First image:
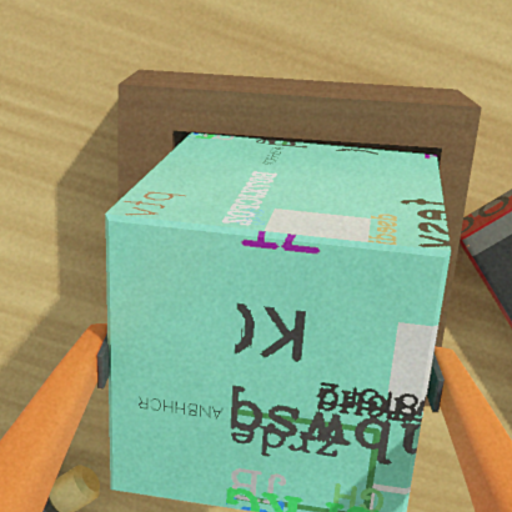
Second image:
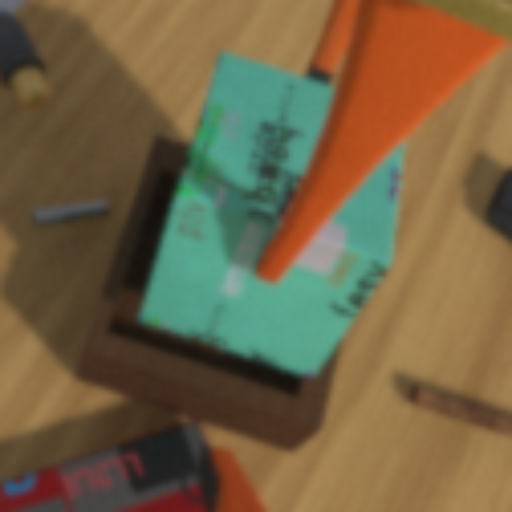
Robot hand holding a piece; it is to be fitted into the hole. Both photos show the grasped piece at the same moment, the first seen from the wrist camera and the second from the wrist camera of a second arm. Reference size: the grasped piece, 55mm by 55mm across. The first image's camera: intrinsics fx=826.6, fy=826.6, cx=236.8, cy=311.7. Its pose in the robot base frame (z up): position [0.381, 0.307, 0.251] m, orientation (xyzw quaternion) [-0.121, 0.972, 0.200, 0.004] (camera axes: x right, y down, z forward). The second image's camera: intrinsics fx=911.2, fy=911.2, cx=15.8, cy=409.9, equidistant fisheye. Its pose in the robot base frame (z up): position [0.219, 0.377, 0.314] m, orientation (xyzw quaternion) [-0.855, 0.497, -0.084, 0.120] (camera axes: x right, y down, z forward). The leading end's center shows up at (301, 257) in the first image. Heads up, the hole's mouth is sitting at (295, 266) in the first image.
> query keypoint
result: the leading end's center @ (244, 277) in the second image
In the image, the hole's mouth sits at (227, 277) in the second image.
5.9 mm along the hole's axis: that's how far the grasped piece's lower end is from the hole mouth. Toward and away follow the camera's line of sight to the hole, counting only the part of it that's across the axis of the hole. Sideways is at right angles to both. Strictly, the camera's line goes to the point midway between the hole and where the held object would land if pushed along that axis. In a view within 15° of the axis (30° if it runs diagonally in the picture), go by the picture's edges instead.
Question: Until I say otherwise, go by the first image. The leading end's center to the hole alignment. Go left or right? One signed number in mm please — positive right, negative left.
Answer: -1.5
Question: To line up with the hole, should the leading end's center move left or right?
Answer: Left
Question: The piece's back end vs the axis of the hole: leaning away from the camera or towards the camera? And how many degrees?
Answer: 1.2° away
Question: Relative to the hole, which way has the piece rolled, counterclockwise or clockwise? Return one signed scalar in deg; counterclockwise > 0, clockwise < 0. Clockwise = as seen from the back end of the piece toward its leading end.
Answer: 0.0
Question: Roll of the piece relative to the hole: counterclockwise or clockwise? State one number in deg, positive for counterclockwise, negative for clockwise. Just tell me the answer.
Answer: 0.0
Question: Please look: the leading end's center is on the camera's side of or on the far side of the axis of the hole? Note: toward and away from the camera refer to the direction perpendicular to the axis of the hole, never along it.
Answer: Camera's side
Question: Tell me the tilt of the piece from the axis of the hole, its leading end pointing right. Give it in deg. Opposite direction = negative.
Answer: 7.3
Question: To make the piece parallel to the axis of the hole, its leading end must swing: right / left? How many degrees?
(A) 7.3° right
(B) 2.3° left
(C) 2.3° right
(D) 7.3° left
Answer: D
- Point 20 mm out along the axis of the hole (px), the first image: (296, 296)
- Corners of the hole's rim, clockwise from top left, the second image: (160, 168), (335, 230), (298, 398), (106, 332)
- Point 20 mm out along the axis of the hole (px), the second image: (243, 249)
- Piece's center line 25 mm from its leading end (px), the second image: (265, 231)
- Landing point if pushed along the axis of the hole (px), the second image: (240, 284)
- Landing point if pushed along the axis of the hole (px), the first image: (301, 249)
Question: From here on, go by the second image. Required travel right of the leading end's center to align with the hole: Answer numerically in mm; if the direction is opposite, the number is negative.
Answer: -4.5
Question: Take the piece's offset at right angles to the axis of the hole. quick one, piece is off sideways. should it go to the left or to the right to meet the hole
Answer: to the left
